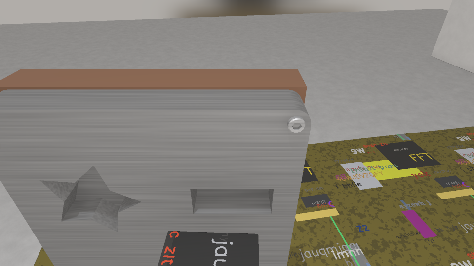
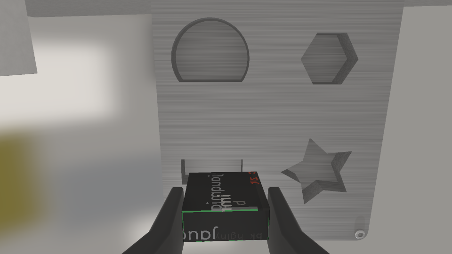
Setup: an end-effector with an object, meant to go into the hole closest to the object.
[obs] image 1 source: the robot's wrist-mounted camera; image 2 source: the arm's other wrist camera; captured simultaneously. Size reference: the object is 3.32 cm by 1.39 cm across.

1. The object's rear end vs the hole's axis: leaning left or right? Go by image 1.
left
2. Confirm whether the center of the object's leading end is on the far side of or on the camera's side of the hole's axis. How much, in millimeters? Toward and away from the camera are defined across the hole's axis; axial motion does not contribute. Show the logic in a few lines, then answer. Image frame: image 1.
Image 1: leading end at (213, 243), hole at (232, 202)
Image 2: leading end at (223, 184), hole at (211, 172)
Let g be the gap along the axis, d the offset away from image 1's camera, and s the offset to the right in image 1
s ≈ -6.6 mm
In image 1 it looks 15.3 mm out along the axis: 0.74 g + 0.67 d + 0.02 s = 15.3
In image 2 it looks 5.3 mm out along the axis: 0.43 g - 0.9 d + 0.06 s = 5.3
Solving: g = 18.6 mm, d = 2.5 mm
Answer: 2.5 mm to the far side
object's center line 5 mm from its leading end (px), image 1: (212, 255)
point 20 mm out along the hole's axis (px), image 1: (231, 242)
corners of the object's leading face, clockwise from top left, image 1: (170, 230), (256, 233), (255, 254), (174, 251)
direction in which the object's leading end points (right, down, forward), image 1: [0.04, -0.54, 0.84]
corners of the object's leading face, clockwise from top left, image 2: (190, 173), (255, 172), (254, 195), (191, 196)
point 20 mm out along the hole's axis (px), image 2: (209, 189)
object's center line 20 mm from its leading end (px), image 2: (224, 206)
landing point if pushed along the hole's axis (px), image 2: (223, 168)
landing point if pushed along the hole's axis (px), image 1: (216, 205)
